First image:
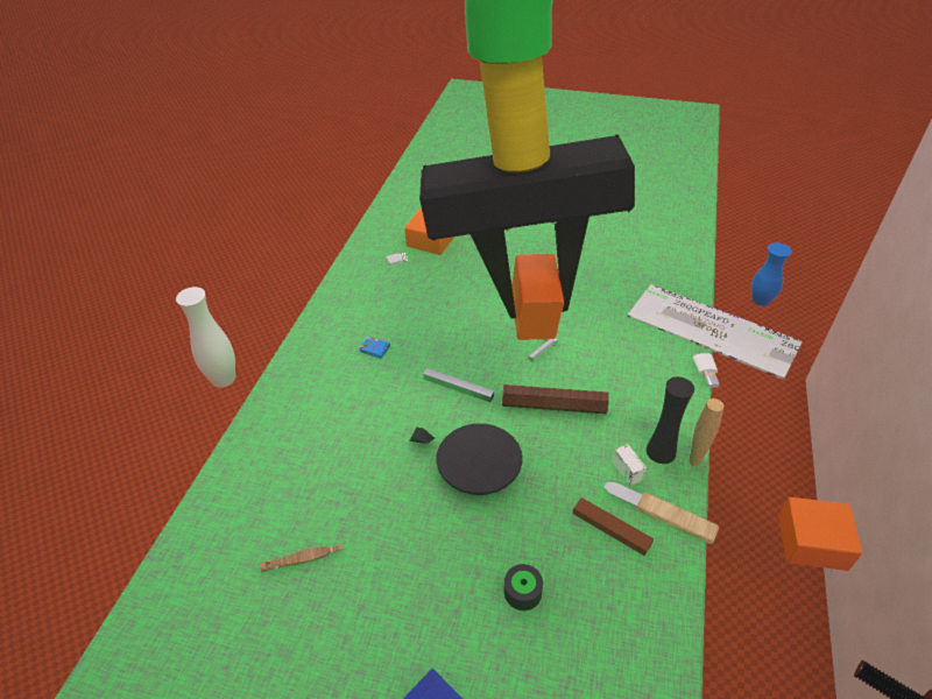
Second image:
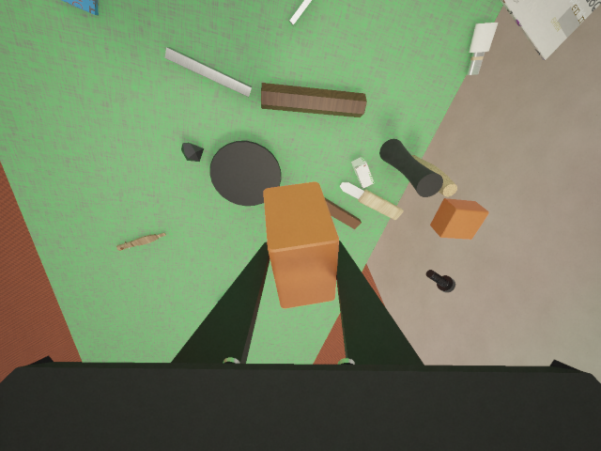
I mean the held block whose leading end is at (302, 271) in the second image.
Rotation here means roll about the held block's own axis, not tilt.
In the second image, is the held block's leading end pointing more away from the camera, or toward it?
away
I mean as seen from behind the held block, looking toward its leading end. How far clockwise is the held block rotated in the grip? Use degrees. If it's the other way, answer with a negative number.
-10
